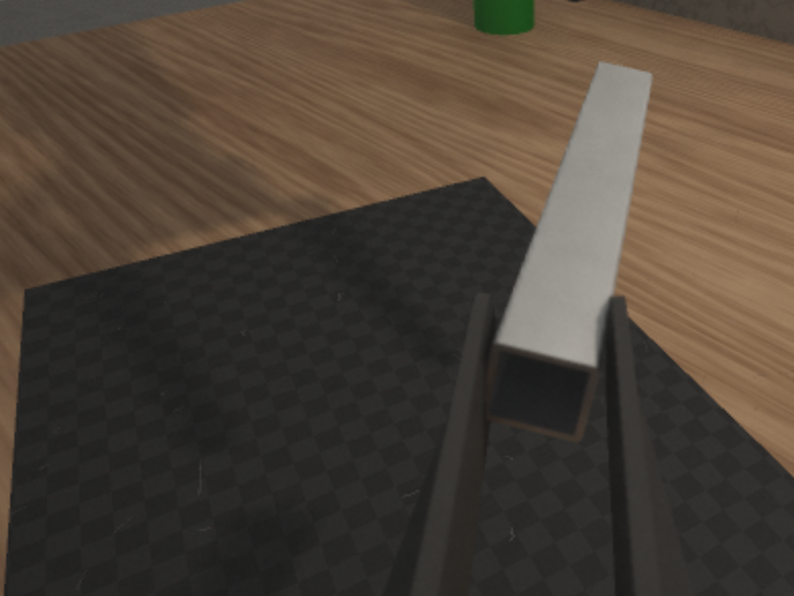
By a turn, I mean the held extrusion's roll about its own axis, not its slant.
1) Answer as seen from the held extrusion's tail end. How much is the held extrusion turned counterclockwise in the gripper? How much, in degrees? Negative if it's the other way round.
-9
